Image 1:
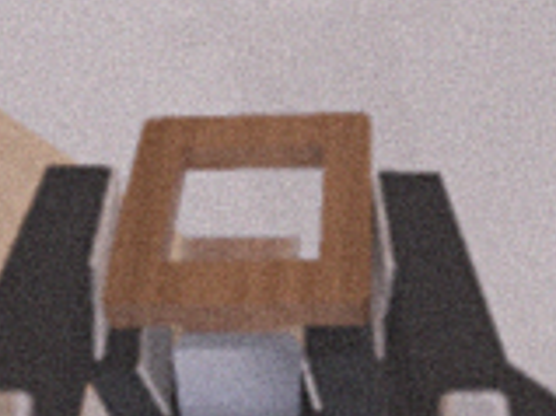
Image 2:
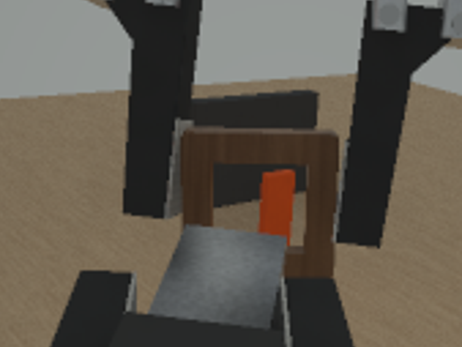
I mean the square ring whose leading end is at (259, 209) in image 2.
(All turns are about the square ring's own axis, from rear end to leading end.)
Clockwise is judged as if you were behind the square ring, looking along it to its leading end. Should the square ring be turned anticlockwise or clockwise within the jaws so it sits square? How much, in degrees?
anticlockwise, 4°
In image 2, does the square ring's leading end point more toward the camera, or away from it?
toward
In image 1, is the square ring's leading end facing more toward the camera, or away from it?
away
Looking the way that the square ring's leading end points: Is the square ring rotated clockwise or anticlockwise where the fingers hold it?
clockwise
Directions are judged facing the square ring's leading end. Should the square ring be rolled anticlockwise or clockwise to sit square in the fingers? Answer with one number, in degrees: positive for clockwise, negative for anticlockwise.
4
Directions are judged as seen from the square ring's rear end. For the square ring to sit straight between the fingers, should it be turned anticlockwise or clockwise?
anticlockwise
